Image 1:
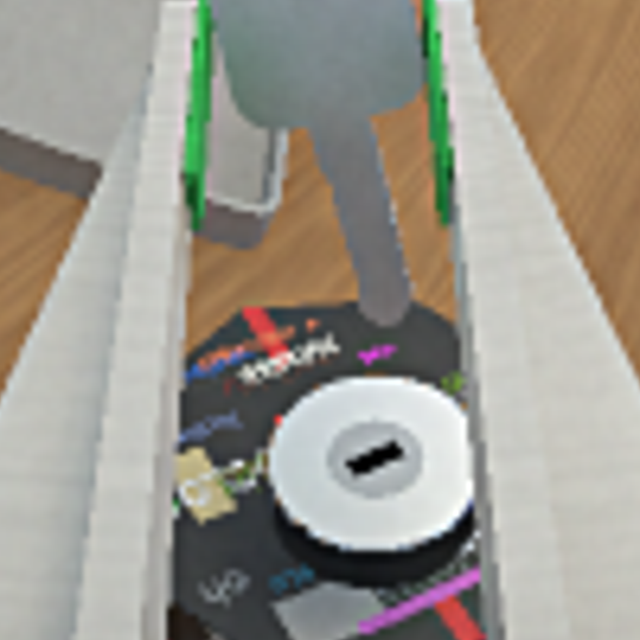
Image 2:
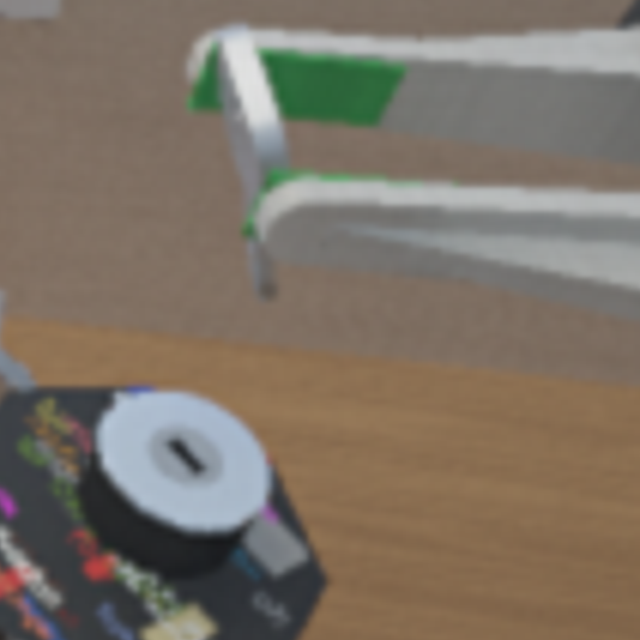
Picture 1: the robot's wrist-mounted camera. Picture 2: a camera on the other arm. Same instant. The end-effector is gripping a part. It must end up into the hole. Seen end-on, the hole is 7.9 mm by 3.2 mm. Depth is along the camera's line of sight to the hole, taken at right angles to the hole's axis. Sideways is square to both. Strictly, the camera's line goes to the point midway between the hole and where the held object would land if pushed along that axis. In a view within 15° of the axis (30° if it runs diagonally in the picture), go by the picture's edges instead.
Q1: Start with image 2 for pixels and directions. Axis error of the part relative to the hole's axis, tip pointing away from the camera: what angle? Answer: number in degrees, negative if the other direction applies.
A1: +26.0
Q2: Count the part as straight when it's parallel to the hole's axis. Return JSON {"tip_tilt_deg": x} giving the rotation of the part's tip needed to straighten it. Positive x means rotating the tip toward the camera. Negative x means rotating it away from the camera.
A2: {"tip_tilt_deg": 26.0}
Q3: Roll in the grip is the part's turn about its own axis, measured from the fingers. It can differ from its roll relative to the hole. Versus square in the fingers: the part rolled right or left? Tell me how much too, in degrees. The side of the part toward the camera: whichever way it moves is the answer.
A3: Unclear from this view: somewhere between 11.0° left and 22.0° right. I'd look again from closer, or from another side.
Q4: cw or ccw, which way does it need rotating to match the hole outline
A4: ccw
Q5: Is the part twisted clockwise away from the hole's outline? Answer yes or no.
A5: Yes
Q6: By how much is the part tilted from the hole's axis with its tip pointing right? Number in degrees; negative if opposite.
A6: +15.1
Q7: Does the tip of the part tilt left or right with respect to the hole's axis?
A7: Right
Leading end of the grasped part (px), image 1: (389, 321)
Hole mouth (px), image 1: (375, 459)
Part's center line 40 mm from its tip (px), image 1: (316, 23)
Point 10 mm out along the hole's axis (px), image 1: (375, 424)
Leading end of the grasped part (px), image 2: (265, 293)
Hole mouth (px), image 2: (186, 456)
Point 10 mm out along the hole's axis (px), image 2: (206, 416)
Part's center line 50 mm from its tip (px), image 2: (250, 82)
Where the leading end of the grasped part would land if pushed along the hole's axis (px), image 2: (185, 449)
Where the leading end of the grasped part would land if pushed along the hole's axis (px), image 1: (386, 460)
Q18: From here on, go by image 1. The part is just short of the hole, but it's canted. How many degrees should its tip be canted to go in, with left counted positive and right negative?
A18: +12.4°
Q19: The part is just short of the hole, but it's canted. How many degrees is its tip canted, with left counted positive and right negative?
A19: -12.4°
